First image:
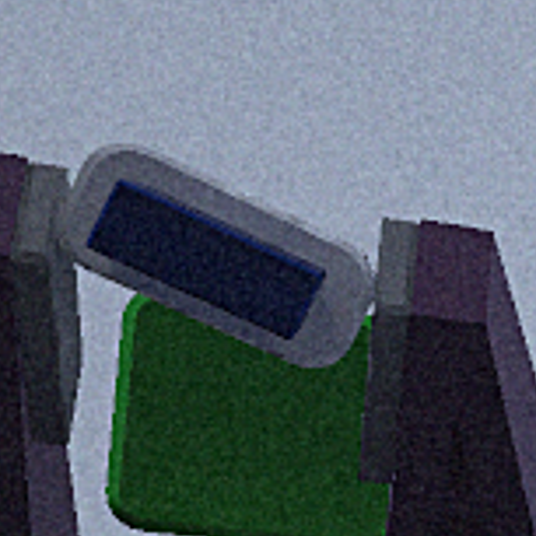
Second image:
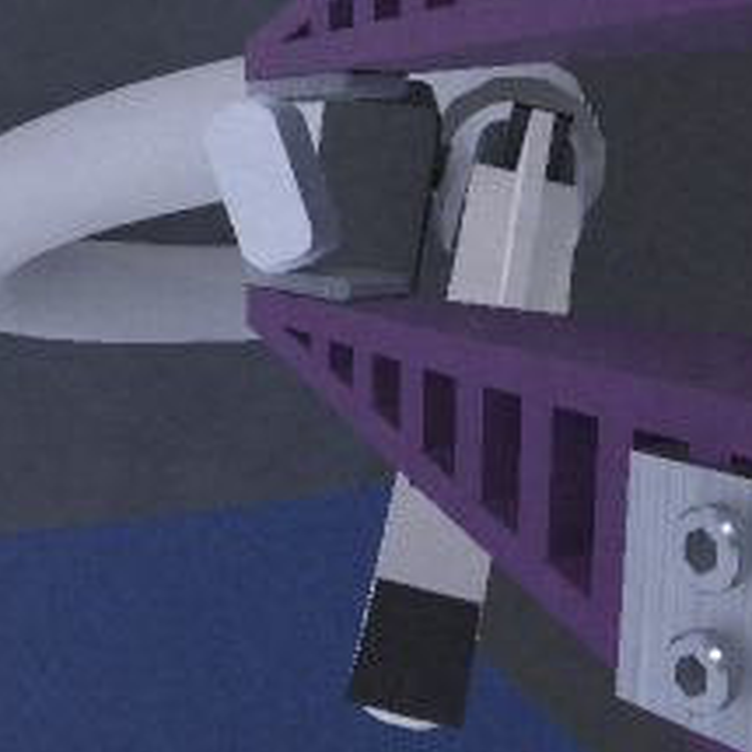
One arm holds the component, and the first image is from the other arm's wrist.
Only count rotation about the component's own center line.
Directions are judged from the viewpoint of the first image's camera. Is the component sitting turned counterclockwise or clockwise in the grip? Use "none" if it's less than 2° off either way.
Clockwise
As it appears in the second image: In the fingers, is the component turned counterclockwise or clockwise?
Counterclockwise
